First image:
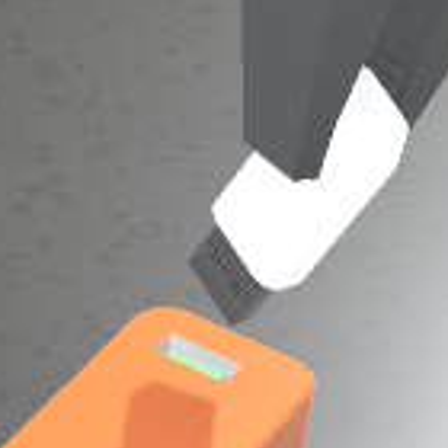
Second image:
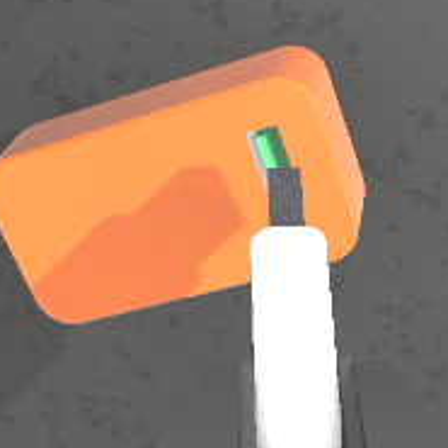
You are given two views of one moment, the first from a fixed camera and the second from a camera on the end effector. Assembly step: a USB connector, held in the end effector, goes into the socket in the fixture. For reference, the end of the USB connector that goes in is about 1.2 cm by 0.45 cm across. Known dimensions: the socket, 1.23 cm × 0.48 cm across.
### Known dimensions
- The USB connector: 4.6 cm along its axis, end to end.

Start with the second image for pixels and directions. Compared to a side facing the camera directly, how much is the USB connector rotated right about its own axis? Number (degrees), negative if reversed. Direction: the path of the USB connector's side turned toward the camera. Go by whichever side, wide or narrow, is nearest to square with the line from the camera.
1
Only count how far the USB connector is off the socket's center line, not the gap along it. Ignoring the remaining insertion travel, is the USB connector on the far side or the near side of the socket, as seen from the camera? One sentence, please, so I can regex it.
It is on the near side.
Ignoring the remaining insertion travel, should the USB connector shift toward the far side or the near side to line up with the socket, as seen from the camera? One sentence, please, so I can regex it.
It should shift toward the far side.
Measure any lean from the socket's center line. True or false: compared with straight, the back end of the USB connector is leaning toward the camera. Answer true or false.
false
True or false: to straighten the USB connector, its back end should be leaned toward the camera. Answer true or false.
true
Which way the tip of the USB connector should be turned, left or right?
It should be turned to the right.
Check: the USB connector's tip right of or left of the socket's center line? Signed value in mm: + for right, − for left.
3
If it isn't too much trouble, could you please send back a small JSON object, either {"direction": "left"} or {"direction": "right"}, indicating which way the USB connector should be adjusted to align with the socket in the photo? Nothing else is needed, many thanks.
{"direction": "left"}
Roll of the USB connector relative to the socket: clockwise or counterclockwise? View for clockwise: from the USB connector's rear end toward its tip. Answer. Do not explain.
clockwise
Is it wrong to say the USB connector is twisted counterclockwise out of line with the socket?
Yes
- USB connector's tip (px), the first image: (218, 291)
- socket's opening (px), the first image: (198, 357)
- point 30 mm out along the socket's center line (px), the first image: (218, 196)
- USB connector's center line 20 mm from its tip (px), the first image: (283, 211)
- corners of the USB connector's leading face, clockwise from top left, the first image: (185, 262), (207, 255), (251, 319), (229, 327)
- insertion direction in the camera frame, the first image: [-0.06, 0.73, 0.68]
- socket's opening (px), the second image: (275, 167)
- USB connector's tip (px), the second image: (284, 197)
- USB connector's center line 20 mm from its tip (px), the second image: (291, 315)
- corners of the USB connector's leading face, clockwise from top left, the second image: (266, 166), (300, 165), (301, 226), (269, 227)
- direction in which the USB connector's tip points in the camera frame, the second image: [-0.03, -0.80, 0.60]
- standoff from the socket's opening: 11 mm
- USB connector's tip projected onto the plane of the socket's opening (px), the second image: (294, 165)
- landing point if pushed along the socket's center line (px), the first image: (211, 349)
